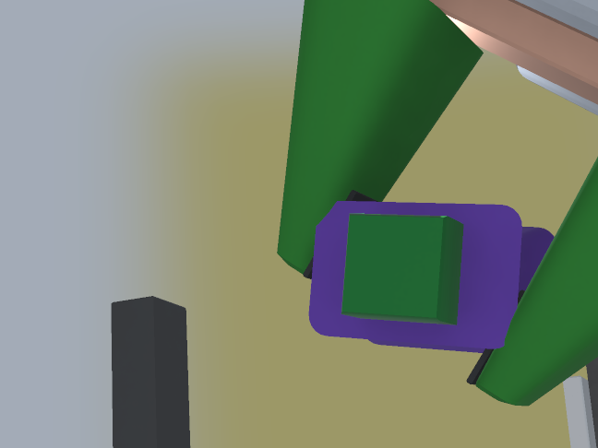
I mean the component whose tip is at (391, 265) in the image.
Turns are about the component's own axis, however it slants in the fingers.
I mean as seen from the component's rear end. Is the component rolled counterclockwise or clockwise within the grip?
clockwise

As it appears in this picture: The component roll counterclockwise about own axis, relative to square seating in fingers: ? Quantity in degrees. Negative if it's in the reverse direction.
27

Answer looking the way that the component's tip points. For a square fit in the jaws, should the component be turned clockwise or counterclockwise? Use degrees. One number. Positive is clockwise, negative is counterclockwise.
-27

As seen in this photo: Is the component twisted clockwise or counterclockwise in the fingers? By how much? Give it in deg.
27° counterclockwise
